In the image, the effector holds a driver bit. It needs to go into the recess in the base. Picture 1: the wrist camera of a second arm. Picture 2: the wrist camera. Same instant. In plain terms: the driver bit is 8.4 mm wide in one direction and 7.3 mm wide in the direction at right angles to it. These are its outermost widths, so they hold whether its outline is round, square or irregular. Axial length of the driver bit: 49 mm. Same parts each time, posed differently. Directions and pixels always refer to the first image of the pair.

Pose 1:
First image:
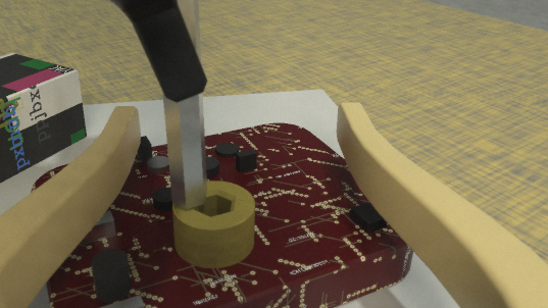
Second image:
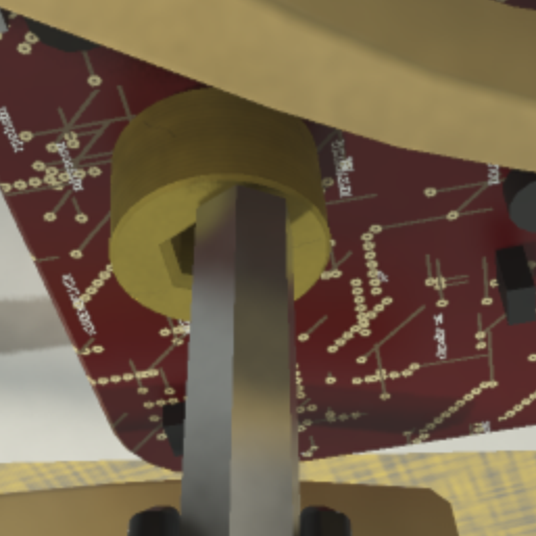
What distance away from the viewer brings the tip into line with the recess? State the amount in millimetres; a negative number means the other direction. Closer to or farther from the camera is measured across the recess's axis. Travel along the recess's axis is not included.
-1.1
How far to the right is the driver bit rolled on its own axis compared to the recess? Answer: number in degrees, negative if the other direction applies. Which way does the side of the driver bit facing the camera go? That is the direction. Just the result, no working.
-1
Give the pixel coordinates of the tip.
(190, 199)
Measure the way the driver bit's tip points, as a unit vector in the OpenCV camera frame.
[-0.01, 0.86, 0.51]

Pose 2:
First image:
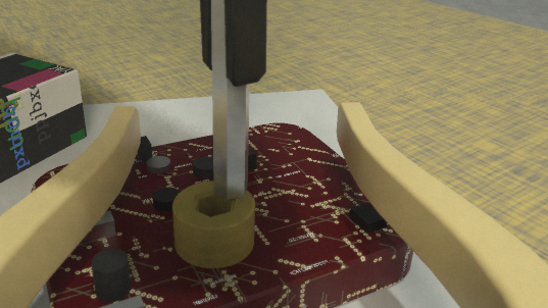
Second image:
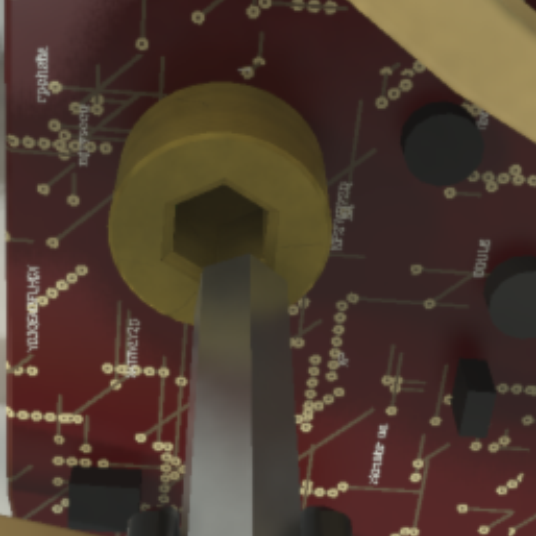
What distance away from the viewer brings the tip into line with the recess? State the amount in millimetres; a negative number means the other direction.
-4.0
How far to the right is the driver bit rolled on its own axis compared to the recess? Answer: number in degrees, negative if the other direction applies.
-6
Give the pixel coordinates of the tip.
(230, 191)
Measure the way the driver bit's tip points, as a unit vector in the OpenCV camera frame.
[-0.02, 0.90, 0.44]

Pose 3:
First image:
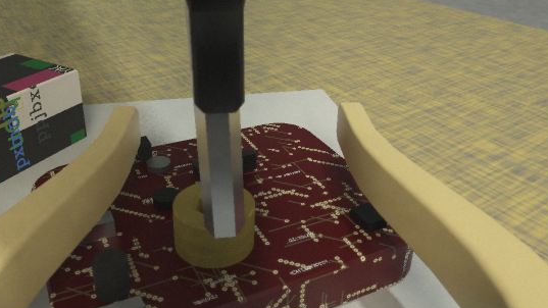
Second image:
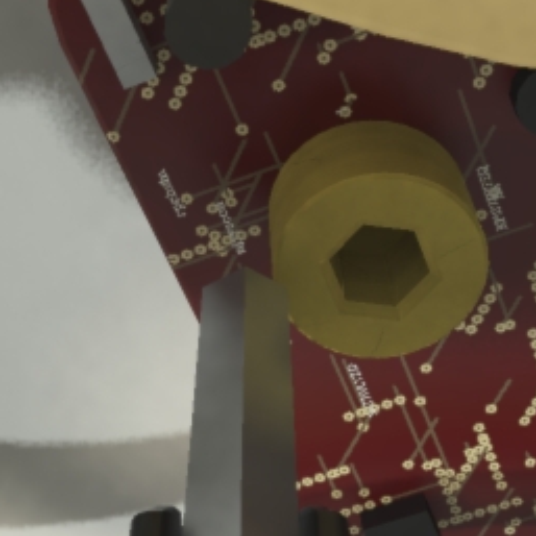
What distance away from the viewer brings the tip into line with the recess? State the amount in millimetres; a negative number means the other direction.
11.9
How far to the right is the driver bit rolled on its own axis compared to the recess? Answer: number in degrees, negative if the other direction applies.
-22
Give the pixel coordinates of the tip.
(225, 227)
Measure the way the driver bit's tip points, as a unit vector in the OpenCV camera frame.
[0.03, 0.89, 0.46]

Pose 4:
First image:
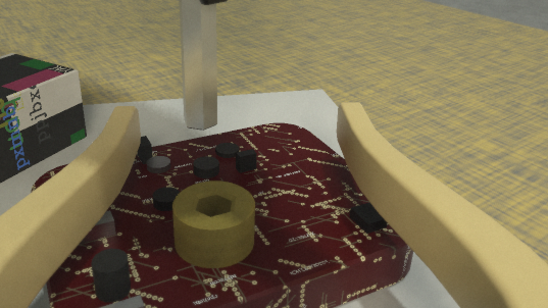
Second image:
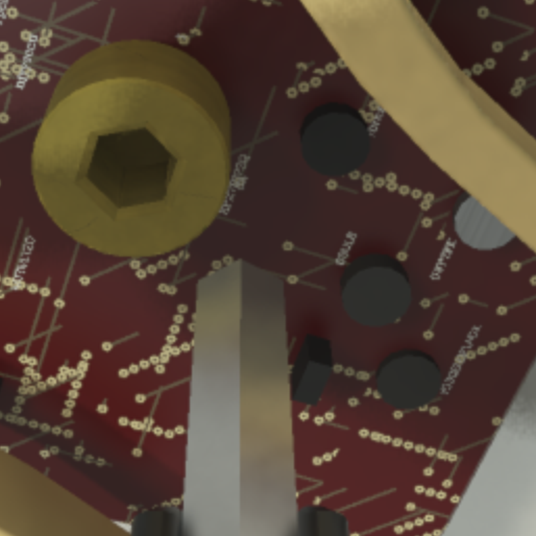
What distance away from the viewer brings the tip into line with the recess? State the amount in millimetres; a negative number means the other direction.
-11.4
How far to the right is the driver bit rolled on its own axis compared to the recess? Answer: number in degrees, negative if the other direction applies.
19
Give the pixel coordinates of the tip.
(200, 123)
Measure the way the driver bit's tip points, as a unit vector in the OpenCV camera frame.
[-0.02, 0.90, 0.44]
